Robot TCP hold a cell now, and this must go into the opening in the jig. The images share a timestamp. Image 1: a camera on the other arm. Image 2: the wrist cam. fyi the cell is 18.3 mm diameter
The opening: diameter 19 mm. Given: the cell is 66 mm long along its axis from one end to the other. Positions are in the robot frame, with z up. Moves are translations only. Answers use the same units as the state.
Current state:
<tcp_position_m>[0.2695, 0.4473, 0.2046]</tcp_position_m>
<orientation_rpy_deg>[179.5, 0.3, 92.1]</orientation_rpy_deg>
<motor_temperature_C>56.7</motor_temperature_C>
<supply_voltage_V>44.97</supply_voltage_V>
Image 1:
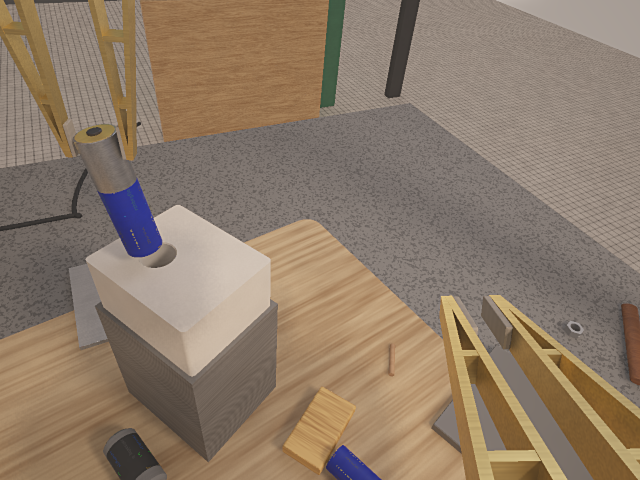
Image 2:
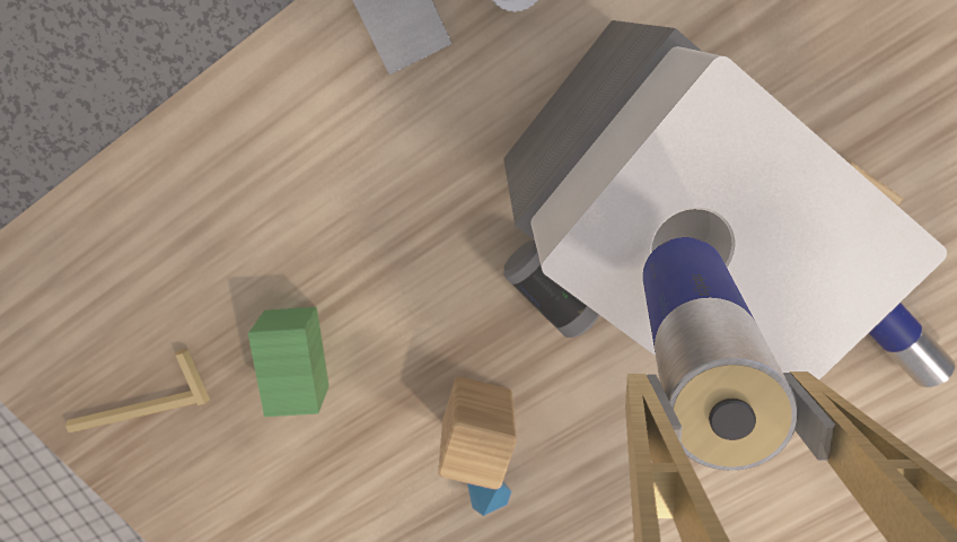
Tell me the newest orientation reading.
[179.5, 0.3, 92.1]

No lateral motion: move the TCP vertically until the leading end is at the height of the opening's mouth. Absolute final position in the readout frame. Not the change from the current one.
[0.2695, 0.4473, 0.1954]

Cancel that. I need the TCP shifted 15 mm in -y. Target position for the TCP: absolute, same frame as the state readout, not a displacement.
[0.2695, 0.4323, 0.2046]
